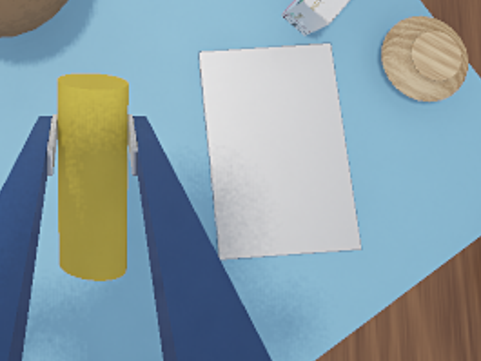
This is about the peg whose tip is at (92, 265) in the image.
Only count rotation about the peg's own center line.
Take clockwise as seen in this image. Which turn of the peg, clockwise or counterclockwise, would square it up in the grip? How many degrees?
counterclockwise, 16 degrees
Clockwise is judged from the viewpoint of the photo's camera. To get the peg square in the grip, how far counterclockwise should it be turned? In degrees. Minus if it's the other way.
+16
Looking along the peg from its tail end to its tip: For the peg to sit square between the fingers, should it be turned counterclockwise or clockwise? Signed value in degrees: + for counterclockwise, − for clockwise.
+16
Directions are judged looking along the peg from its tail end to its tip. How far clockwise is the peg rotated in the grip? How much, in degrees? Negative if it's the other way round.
+16
